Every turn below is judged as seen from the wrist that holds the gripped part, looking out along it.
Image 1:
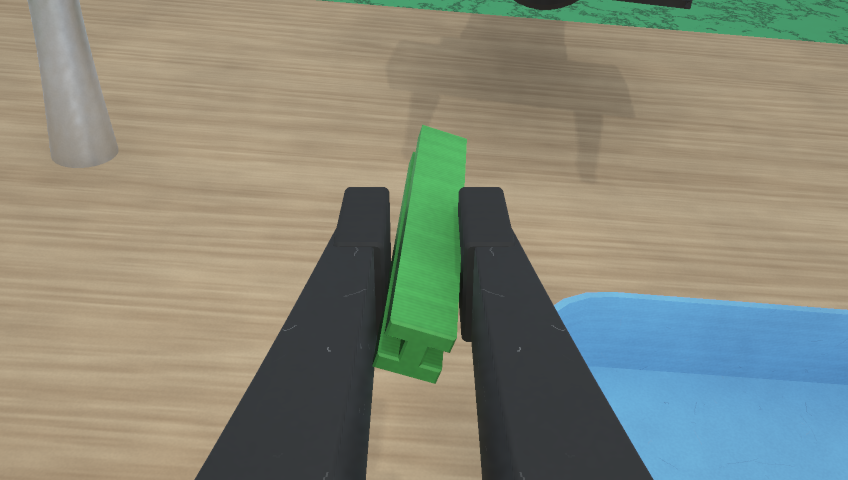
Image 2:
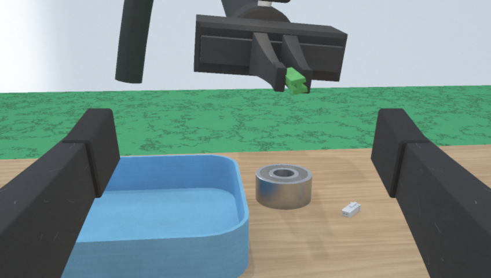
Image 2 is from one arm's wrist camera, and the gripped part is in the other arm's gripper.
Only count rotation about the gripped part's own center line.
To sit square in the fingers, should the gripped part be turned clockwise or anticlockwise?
anticlockwise
